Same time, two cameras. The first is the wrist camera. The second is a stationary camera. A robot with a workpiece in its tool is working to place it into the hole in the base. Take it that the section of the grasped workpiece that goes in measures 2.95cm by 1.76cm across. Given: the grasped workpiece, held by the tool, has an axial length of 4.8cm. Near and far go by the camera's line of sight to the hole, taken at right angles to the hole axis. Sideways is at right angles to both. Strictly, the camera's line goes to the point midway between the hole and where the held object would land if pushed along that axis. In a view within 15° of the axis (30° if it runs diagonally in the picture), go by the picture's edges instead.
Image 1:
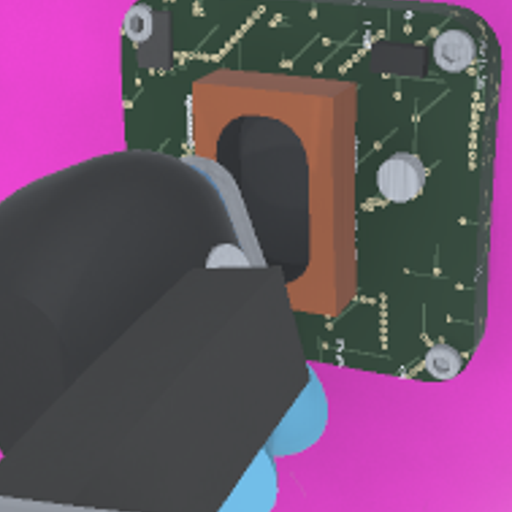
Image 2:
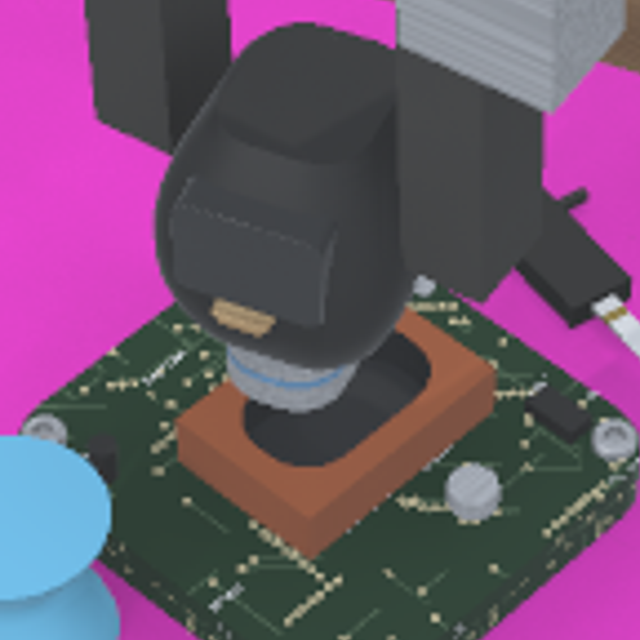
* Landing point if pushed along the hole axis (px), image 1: [249, 214]
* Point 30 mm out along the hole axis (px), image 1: [167, 280]
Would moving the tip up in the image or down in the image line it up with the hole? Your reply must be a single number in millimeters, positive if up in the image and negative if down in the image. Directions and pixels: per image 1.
0
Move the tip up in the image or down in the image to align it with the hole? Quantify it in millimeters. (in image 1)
0 mm
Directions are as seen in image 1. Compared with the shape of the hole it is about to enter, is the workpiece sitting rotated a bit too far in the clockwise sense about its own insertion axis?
No
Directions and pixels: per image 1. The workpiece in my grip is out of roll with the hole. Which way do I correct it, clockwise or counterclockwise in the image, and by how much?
Clockwise, by 21°.
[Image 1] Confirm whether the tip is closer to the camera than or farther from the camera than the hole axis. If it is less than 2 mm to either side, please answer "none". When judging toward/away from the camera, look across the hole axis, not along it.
Farther
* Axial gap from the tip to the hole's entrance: 12 mm
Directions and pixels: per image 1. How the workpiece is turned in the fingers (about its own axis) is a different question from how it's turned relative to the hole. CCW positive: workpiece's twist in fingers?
+10°
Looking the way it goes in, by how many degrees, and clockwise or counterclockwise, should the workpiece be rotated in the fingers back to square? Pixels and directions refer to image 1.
It should be rotated 10° clockwise back to square.
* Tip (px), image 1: [213, 243]
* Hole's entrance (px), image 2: [336, 393]
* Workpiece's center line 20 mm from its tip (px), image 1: [145, 297]
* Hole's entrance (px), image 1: [262, 202]
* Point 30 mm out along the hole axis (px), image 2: [335, 251]
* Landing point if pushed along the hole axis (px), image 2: [310, 393]
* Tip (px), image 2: [309, 337]
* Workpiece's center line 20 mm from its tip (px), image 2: [310, 238]
